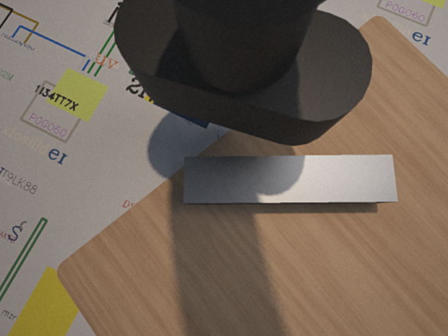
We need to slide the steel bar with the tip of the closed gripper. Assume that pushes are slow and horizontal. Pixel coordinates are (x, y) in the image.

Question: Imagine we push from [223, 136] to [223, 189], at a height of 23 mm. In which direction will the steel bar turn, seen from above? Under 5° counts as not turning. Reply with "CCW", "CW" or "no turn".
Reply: CCW
